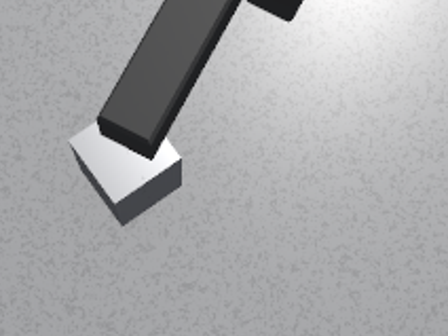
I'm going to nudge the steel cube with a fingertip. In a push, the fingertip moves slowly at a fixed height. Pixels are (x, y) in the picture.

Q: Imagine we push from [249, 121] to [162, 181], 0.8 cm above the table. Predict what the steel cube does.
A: It slides, and turns clockwise by about 50° (seen from above).
